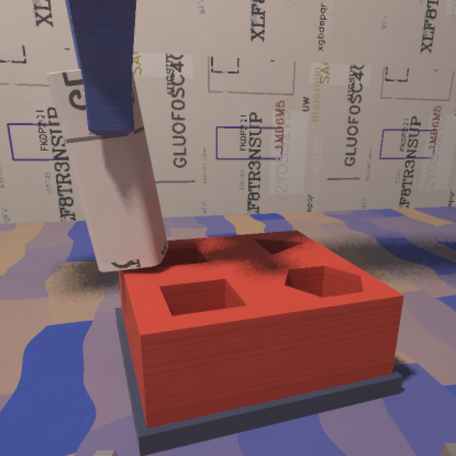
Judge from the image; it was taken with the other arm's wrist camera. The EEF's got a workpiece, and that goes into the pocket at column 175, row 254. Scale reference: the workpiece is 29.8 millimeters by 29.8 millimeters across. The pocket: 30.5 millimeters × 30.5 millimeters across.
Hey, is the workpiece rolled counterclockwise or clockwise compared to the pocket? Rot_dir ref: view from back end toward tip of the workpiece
clockwise

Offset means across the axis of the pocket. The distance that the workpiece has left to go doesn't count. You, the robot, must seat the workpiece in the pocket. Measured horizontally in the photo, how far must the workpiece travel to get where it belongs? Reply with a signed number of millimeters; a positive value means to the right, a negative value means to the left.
+20.0 mm

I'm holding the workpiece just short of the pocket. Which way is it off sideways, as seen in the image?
Left.

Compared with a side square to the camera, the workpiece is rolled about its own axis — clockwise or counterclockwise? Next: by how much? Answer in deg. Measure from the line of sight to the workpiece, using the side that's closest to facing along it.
clockwise, 17°

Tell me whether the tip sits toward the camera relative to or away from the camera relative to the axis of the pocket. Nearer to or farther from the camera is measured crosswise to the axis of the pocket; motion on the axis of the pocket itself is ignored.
toward

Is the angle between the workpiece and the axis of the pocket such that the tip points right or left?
right

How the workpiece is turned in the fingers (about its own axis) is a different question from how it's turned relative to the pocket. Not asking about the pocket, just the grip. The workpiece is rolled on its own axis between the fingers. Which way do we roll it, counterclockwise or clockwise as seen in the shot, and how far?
Counterclockwise, 19°

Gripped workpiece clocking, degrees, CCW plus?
-19°

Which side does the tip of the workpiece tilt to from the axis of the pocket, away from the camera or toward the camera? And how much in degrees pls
0°
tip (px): (135, 258)
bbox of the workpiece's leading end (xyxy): [96, 244, 169, 273]
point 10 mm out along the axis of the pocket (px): (174, 236)
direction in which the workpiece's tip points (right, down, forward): [0.11, 0.92, 0.37]
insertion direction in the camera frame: [-0.03, 0.94, 0.34]
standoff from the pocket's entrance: 0.29 cm
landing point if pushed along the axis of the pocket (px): (135, 263)
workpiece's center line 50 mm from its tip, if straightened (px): (128, 154)
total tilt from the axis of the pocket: 8°
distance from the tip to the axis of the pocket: 2.31 cm
